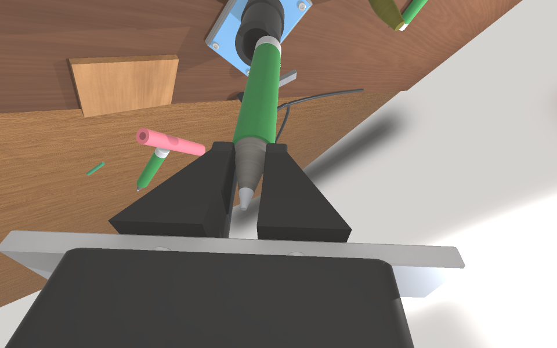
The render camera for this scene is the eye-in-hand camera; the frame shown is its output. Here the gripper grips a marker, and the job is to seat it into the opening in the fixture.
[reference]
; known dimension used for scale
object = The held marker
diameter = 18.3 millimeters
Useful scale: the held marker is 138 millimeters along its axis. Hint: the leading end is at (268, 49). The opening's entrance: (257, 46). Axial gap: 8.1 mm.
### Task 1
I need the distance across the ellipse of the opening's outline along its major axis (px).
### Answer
35

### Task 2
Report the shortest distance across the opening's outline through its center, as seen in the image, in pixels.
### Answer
32

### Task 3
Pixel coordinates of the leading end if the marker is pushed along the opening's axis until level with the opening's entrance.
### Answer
(269, 44)

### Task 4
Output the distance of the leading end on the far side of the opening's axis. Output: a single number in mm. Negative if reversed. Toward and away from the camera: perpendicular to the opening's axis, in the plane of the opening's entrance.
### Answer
-3.0

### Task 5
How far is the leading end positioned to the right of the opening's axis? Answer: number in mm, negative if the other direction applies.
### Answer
8.0

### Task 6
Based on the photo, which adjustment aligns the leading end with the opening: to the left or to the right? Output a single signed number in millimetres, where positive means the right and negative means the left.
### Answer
-8.0

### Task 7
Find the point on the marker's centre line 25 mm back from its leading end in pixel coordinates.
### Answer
(265, 64)

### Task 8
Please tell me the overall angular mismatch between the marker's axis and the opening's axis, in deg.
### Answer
0
